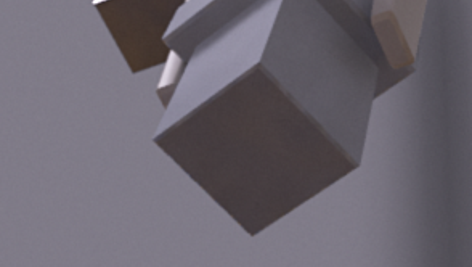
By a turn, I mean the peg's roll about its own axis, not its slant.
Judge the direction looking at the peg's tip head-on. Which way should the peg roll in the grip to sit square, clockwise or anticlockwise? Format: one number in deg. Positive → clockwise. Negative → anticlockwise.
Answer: 18
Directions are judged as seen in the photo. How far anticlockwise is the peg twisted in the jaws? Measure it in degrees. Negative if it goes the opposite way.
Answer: 18
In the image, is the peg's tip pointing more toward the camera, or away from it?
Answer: toward
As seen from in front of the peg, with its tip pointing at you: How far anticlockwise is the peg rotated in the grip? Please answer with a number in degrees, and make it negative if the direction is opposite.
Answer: 18
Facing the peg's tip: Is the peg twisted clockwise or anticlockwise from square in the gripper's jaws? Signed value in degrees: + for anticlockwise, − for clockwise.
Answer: 18
